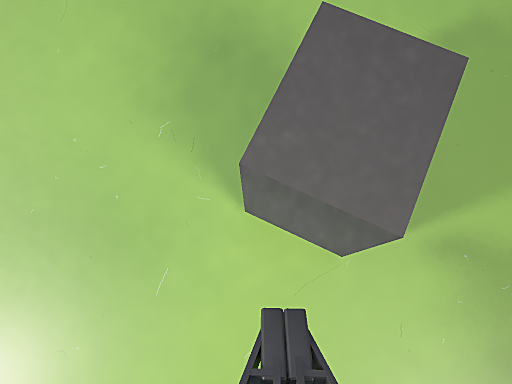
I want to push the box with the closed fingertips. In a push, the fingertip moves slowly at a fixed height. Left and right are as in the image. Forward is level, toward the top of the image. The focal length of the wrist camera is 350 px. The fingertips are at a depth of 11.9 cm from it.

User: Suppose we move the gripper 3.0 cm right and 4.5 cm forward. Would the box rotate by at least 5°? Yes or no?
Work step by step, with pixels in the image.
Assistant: The push goes from (282, 316) to (359, 189).
In the image, it goes mostly up.
The center of mass is at (333, 150). Projected to the push's height, it's at (348, 125).
The push's line passes right of the center of mass.
Pushing up, right of the center of mass, turns it counterclockwise.
Answer: Yes

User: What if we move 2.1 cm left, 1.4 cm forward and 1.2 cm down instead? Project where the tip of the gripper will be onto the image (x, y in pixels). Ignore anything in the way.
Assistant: (225, 275)

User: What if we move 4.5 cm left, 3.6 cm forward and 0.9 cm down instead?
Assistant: (165, 216)

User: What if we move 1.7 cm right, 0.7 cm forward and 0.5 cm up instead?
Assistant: (333, 296)

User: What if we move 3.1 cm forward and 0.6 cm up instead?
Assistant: (282, 224)

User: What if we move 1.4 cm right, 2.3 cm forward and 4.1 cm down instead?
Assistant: (304, 257)

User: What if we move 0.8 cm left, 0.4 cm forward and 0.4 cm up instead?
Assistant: (258, 305)

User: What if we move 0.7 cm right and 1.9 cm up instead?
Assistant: (312, 322)
